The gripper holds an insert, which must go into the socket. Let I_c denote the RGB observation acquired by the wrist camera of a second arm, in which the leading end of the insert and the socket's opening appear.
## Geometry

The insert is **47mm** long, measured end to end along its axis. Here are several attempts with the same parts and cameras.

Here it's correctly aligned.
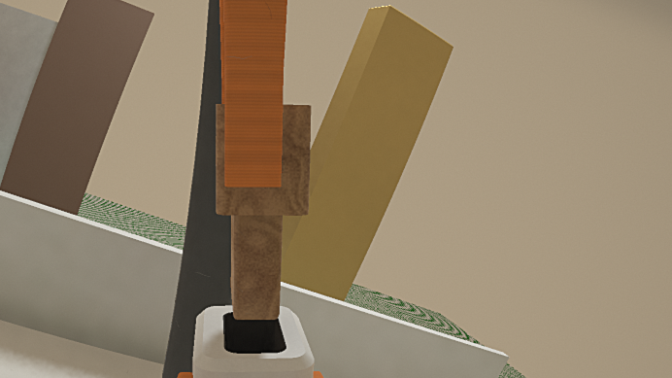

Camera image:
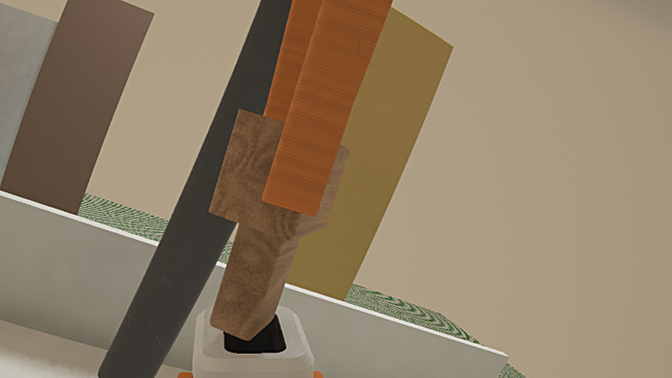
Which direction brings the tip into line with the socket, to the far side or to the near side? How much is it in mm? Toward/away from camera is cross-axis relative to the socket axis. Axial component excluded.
2 mm to the far side

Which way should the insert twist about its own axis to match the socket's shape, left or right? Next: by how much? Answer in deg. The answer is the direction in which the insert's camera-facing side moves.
22° right

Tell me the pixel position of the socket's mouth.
x=252, y=330

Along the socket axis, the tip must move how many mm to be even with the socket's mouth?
3 mm

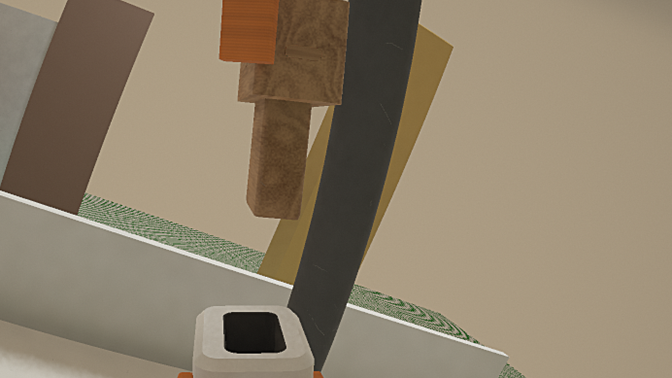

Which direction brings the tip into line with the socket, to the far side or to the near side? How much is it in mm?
4 mm to the near side

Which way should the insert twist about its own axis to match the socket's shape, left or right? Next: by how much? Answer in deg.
2° left

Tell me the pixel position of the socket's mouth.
x=252, y=330

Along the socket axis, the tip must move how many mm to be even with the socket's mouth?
29 mm

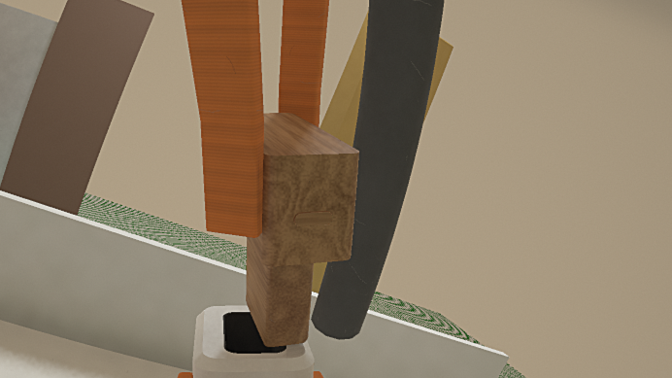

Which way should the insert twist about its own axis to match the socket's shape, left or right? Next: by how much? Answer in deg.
9° left

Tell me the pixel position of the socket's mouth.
x=252, y=330

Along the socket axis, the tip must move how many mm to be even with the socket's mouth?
2 mm

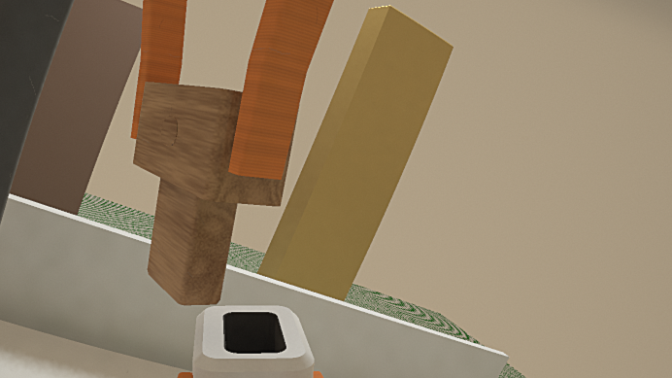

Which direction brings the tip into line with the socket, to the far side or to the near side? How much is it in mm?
0 mm

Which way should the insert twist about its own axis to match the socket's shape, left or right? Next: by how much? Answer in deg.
27° left

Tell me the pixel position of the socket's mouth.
x=252, y=330

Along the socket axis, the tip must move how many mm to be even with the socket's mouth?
11 mm

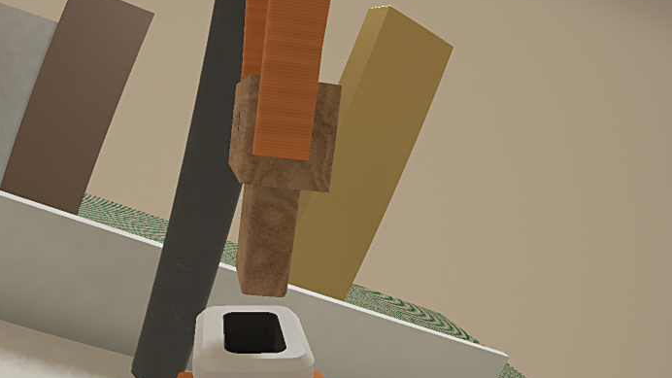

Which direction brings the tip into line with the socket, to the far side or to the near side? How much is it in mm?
1 mm to the near side

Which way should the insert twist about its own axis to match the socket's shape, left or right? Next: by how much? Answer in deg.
2° left

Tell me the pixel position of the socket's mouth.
x=252, y=330

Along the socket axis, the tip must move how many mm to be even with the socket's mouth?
12 mm

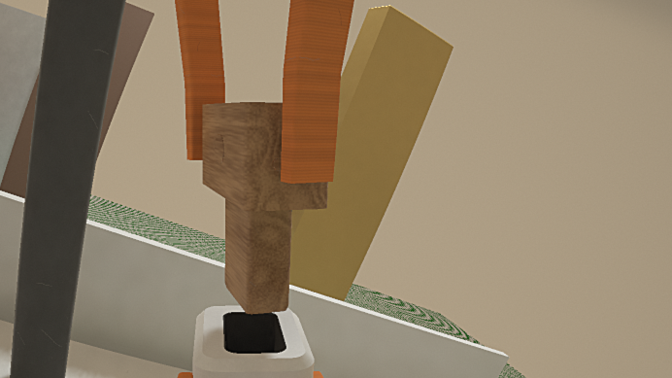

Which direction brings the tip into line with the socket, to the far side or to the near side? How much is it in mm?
3 mm to the near side

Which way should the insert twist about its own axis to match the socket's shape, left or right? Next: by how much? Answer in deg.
13° left

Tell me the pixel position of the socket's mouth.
x=252, y=330

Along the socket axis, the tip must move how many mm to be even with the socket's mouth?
8 mm

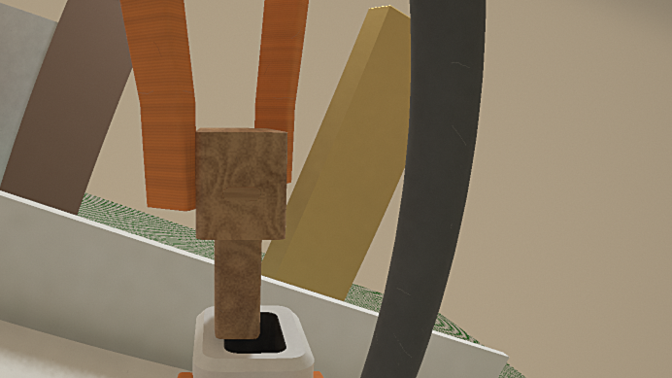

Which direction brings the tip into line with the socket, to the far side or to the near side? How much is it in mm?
2 mm to the near side

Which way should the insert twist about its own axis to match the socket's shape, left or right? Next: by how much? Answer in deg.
0°

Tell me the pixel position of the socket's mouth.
x=252, y=330

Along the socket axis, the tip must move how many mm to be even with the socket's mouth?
2 mm
